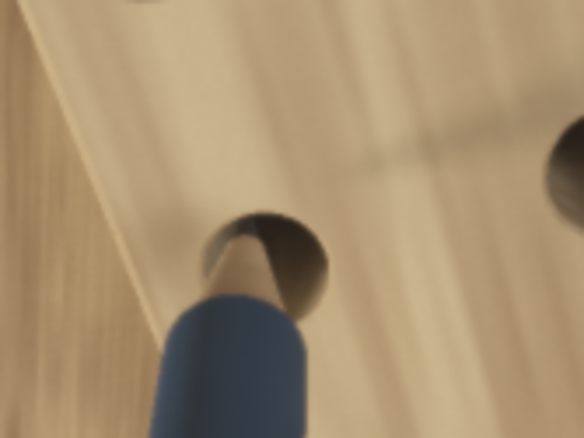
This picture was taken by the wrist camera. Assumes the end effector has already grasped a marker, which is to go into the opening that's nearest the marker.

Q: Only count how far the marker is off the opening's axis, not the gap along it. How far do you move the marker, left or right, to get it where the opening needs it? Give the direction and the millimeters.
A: 2 mm right
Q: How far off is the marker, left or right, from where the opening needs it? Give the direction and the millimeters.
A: 2 mm left
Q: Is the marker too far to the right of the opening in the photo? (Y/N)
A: N
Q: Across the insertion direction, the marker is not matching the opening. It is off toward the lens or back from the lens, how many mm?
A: Toward the lens, 8 mm.
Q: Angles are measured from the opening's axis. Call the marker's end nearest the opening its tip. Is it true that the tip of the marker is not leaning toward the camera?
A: No
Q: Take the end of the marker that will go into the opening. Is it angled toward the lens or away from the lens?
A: Toward the lens
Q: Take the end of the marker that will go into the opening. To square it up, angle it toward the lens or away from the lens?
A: Away from the lens
